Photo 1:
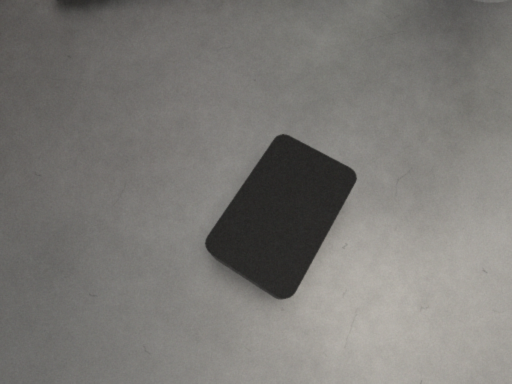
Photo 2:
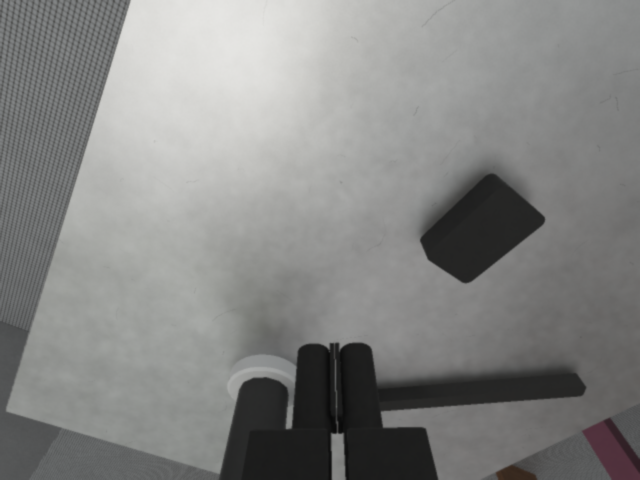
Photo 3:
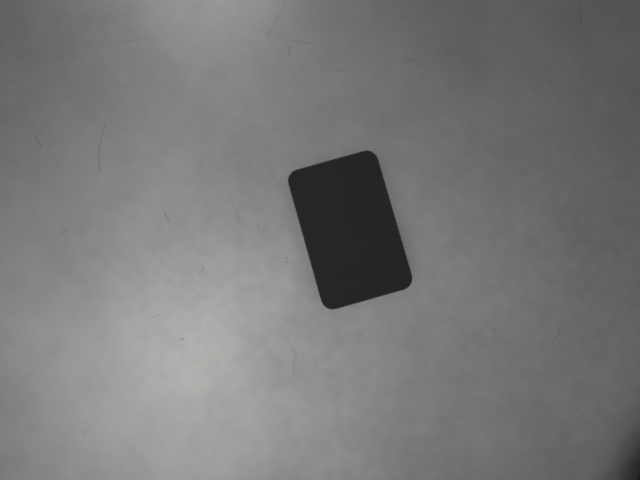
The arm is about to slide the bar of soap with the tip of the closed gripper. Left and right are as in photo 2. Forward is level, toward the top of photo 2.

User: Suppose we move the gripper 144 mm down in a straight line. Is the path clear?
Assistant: Yes
